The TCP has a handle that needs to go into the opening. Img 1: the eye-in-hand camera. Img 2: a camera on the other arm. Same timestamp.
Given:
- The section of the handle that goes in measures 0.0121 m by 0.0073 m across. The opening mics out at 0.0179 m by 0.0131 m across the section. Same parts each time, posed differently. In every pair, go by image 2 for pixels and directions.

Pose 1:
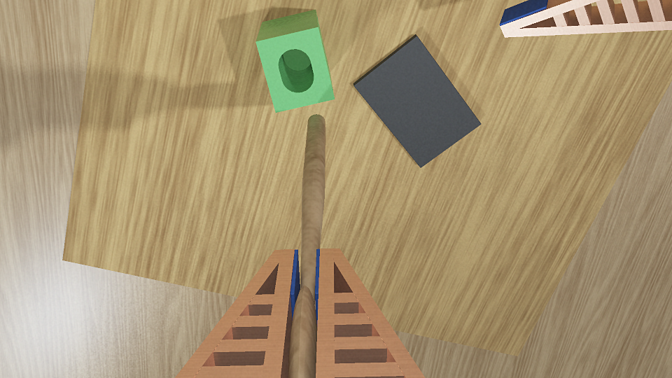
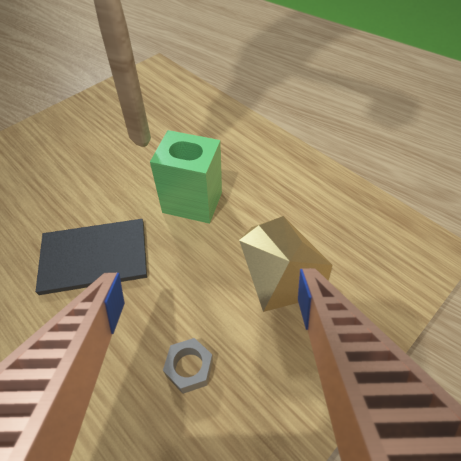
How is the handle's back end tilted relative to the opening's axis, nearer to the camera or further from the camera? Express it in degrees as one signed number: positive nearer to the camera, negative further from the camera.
-3.1
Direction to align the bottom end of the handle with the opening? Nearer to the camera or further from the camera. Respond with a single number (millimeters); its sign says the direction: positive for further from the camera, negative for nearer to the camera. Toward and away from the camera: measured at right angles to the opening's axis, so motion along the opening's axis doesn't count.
-9
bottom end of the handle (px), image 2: (141, 143)
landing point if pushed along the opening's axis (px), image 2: (142, 146)

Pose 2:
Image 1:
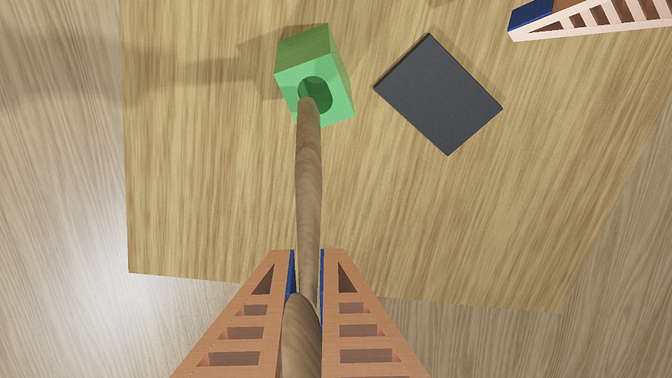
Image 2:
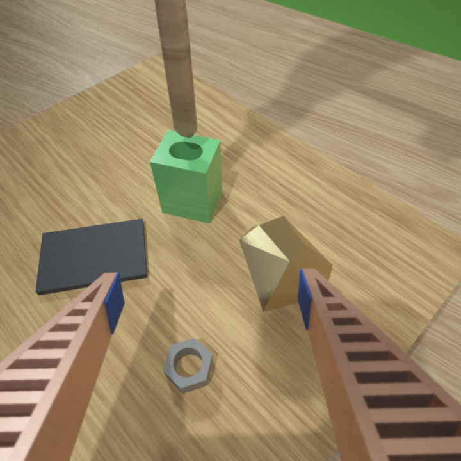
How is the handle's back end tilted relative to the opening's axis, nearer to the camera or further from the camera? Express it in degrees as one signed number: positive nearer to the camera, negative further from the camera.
0.0
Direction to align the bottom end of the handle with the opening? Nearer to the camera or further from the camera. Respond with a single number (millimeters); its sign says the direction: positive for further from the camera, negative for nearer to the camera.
-3
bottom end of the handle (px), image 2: (186, 134)
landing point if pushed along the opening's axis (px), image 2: (188, 147)

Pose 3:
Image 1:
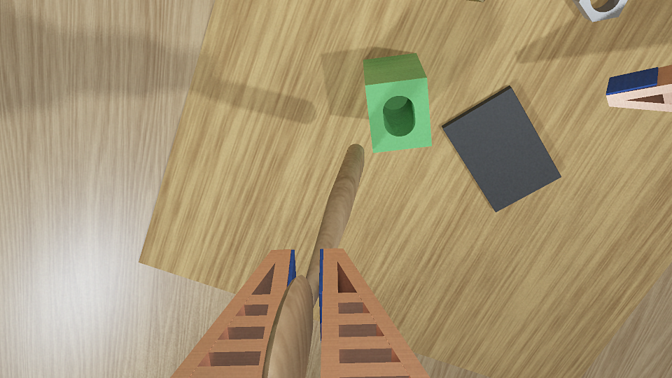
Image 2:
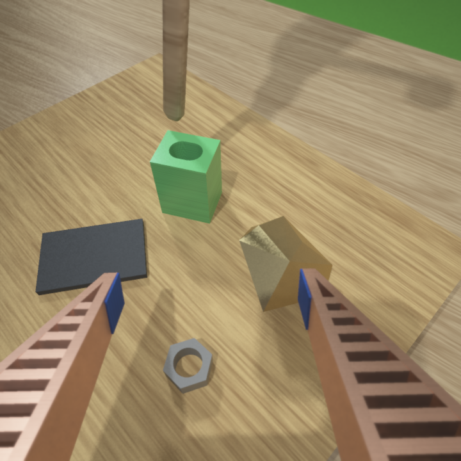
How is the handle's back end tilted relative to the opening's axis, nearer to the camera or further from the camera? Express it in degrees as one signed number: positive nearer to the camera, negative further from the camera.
-2.4
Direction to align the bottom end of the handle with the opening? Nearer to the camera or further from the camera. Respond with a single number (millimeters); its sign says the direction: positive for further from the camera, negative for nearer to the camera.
-23
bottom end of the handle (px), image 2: (173, 118)
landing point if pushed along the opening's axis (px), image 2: (174, 122)

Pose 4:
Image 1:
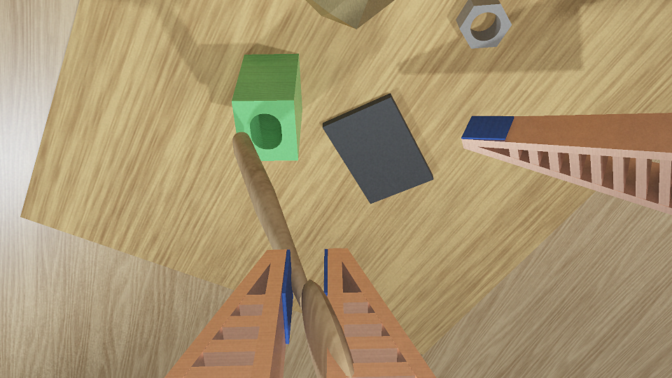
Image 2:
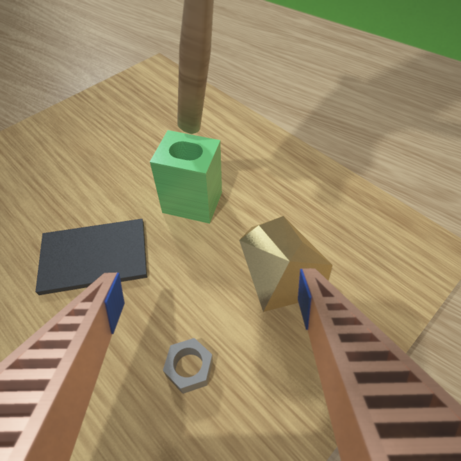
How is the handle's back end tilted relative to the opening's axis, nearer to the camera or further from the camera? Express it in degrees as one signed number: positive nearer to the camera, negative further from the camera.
+20.8
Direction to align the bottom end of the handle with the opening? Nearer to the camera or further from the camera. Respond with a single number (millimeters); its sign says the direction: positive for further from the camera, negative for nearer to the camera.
-10
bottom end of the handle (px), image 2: (188, 129)
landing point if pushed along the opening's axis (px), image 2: (189, 137)

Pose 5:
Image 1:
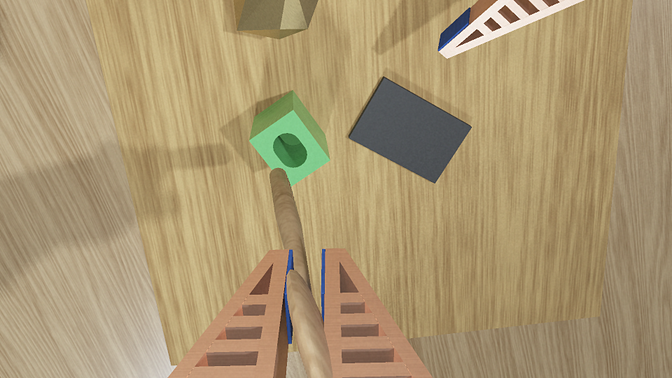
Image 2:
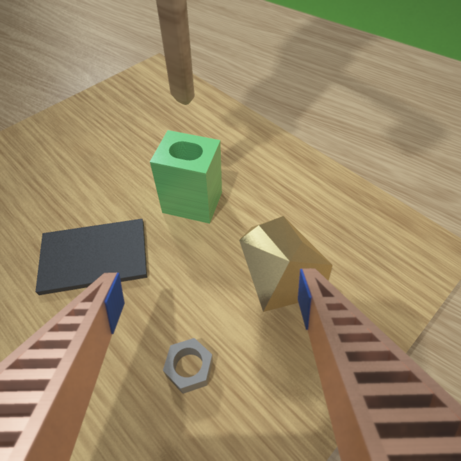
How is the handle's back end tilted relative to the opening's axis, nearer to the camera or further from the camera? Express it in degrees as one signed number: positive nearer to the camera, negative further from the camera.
+8.0
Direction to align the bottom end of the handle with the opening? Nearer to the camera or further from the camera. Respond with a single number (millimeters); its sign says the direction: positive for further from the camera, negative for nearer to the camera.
-6
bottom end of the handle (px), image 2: (183, 100)
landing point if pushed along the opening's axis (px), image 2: (188, 142)
